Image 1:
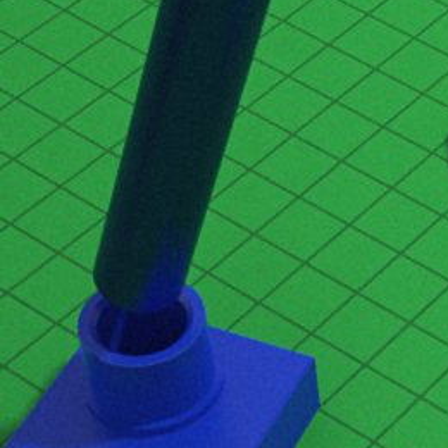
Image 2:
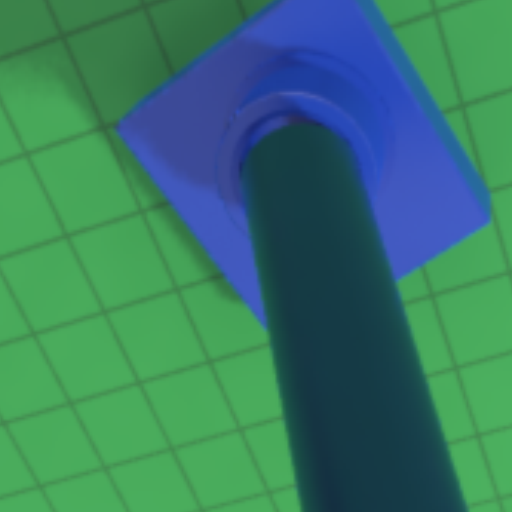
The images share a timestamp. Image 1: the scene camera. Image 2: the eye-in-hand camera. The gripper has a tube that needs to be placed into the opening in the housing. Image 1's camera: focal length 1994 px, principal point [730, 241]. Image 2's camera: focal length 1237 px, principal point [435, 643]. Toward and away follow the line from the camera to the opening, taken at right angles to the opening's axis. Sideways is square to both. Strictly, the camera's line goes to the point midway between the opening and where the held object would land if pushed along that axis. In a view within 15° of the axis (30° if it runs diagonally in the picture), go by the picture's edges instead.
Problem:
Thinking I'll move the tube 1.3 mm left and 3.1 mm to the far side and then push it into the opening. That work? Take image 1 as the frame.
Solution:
Not yet. That move goes the wrong way. Tilt the tube's rear end 16° left and 7° to the far side, pivoting on its tip. Shift the tube 1.3 mm left and 3.1 mm to the near side. Then push it straight in.
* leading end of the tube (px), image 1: [138, 277]
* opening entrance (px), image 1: [141, 318]
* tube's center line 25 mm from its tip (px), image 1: [158, 208]
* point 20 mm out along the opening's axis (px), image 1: [129, 259]
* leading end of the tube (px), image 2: [301, 182]
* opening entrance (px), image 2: [296, 179]
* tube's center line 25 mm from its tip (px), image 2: [320, 260]
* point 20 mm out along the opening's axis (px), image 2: [282, 214]
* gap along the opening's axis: 10.6 mm
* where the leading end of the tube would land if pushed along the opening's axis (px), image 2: [308, 164]
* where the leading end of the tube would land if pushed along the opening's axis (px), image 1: [145, 307]
